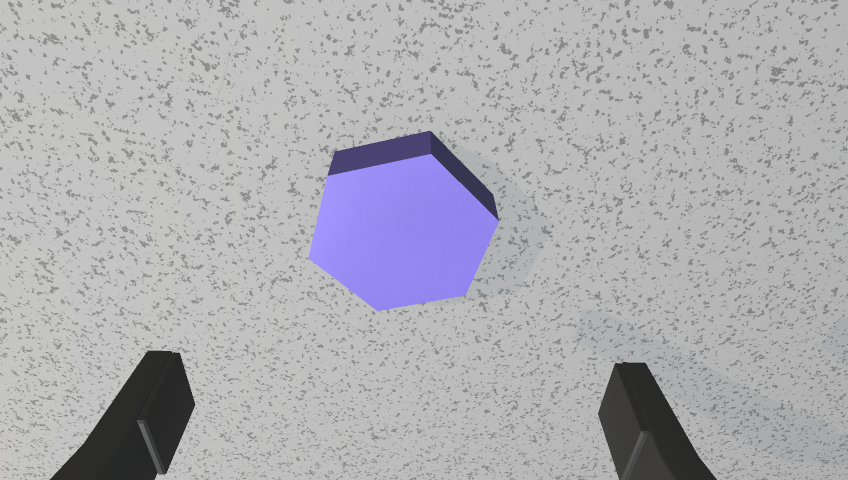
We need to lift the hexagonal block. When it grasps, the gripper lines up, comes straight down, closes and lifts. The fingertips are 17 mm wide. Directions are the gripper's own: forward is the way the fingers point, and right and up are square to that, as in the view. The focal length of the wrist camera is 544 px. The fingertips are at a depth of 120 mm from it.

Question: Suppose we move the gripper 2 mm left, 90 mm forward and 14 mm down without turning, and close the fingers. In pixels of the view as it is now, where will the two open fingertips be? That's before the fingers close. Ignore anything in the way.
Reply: (277, 215) and (525, 223)

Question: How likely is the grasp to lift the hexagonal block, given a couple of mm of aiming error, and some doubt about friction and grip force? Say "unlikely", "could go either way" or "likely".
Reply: likely
